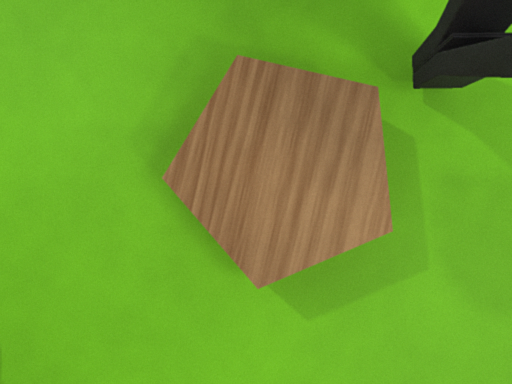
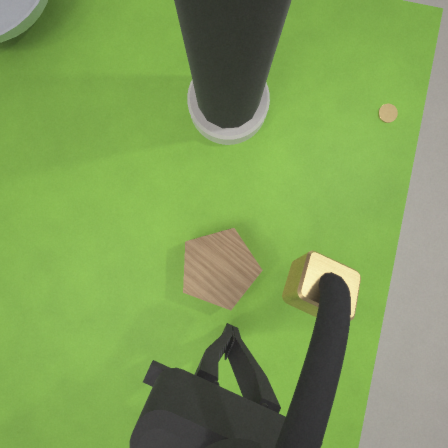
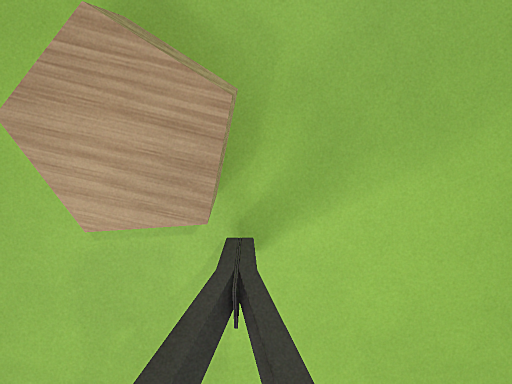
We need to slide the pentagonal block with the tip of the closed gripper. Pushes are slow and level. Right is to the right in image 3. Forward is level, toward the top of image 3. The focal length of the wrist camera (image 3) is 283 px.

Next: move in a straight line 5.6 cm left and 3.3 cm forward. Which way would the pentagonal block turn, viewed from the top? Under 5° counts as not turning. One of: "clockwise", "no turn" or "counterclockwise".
clockwise
